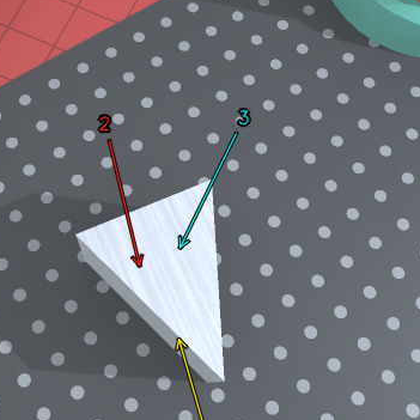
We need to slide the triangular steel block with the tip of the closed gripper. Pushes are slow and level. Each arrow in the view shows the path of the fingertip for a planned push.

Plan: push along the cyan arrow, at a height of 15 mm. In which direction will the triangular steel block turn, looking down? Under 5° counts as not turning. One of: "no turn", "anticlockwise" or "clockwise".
no turn
